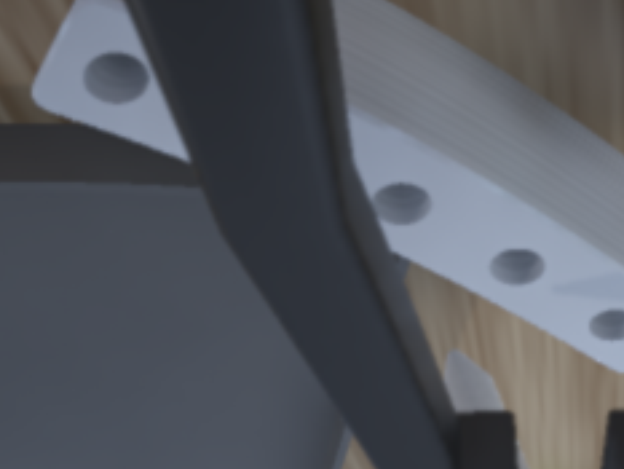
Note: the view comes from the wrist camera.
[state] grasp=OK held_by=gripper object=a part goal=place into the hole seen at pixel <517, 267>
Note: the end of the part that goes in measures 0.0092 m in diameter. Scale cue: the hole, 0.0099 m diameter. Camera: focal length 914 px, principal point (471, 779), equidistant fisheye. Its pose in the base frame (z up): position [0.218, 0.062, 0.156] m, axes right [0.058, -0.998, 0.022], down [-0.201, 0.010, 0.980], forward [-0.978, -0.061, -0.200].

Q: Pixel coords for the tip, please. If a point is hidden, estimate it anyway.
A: (453, 353)

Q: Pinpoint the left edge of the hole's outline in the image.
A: (489, 268)

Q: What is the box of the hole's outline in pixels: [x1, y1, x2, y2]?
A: [489, 248, 545, 285]

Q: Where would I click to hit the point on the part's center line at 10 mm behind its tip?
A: (470, 395)

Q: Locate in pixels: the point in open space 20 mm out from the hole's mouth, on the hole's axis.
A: (523, 352)

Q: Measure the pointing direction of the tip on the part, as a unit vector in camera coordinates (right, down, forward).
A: [-0.30, -0.93, 0.19]

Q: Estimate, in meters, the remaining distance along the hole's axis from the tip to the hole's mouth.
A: 0.0134 m

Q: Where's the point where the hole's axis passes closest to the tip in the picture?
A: (521, 322)

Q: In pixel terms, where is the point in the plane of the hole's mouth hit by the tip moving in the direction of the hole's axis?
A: (452, 298)

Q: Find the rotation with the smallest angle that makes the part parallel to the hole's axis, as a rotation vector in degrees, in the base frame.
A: [-16, -1, 0]

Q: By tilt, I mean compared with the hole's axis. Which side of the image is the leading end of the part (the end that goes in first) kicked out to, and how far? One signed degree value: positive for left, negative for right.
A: 16°

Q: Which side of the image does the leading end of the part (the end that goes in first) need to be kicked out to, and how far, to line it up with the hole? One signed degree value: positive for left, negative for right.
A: -16°

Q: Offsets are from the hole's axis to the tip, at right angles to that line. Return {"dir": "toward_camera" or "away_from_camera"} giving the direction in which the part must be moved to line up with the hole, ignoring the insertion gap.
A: {"dir": "toward_camera"}

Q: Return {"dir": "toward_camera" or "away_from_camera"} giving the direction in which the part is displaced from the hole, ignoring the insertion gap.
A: {"dir": "away_from_camera"}

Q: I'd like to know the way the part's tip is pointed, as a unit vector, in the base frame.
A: [-0.02, 0.28, -0.96]

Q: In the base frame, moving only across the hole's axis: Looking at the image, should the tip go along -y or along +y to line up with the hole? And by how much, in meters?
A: 0.0110 m -y

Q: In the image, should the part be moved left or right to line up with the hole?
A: Right

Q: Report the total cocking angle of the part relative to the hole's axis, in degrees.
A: 16
